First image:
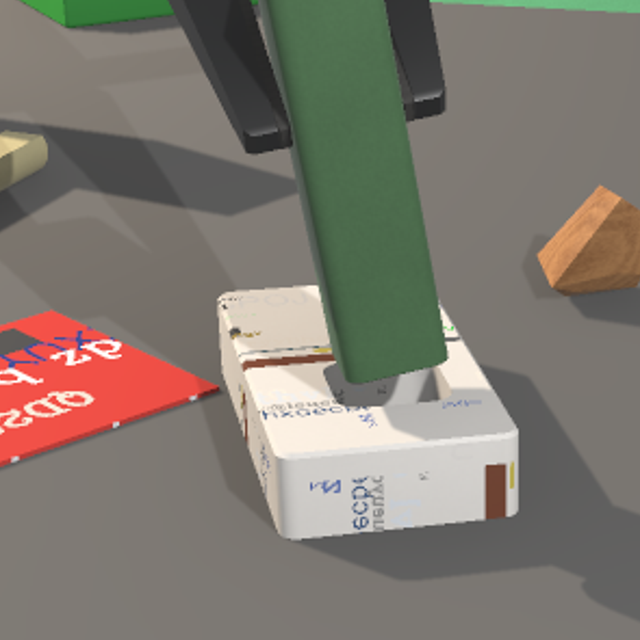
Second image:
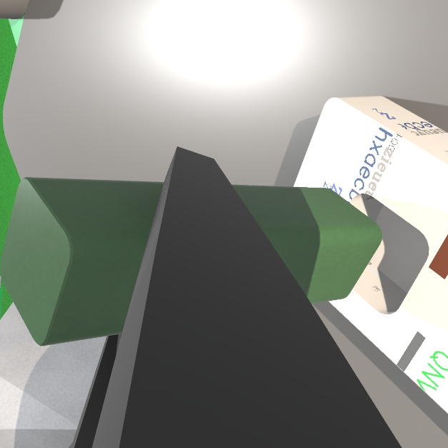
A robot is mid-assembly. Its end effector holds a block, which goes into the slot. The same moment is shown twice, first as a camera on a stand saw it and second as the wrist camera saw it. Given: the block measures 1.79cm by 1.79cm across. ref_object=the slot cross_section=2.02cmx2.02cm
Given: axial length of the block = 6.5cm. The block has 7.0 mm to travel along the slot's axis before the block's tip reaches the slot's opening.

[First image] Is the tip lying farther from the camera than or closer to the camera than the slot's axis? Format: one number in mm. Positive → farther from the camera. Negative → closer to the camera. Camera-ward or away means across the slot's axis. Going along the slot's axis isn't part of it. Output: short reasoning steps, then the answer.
The first image: tip at [389, 355], slot at [386, 381]
The second image: tip at [333, 243], slot at [373, 254]
Let g be the gap along the axis, d the offset away from the first image's camera, and s the offset to the right in the first image
s ≈ 0.6 mm
In the first image it looks 4.4 mm out along the axis: 0.92 g + 0.39 d = 4.4
In the second image it looks -4.2 mm across the axis (down is positive): 0.86 d + 0.51 s = -4.2
Solving: g = 7.0 mm, d = -5.2 mm
=> -5.2
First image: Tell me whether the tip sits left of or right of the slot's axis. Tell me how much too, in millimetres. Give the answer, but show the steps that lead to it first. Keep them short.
Tip at [389, 355], slot at [386, 381]
Gap along the axis ≈ 7.0 mm
Pushed straight in, it lands at [390, 393]
Its miss has a component of 3.7 px right
Scale that way ≈ 5.84 px/mm
Offset = 3.7 / 5.84 = 0.6 mm
=> 0.6 mm right
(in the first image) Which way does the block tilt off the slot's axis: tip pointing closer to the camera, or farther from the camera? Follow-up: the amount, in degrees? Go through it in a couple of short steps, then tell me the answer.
If it were straight, the block would be seen about 68° from end-on
It's seen about 67° from end-on
Its tail end leans 68 - 67 = 1° closer to the camera, so its tip points farther from the camera
=> 1 deg farther
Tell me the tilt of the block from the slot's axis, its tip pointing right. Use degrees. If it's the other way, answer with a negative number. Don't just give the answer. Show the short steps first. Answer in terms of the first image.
Tip at [389, 355]
50 mm back along its center line: [333, 67]
If it were straight, that would be at [382, 61]
The difference has a component of 49.5 px left
At about 6.38 px/mm, that's 49.5 / 6.38 = 7.8 mm
Its tail end leans asin(7.8 / 50) = 9° that way, so its tip points right
=> +9
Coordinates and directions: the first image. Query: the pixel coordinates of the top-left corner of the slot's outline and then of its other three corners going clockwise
[318, 364], [431, 354], [457, 399], [339, 409]
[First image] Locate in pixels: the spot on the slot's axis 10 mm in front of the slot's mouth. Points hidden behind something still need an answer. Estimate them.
[385, 327]
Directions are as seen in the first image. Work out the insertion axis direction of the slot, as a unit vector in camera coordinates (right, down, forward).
[-0.02, 0.87, 0.49]
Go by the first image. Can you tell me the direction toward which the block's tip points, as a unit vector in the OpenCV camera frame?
[0.13, 0.84, 0.52]
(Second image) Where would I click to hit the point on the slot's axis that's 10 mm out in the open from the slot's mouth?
[340, 262]
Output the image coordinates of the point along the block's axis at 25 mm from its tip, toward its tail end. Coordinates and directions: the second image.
[245, 248]
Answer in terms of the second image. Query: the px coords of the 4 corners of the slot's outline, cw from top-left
[357, 185], [436, 243], [390, 323], [322, 262]
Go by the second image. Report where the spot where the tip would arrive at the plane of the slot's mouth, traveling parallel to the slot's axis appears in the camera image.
[356, 237]
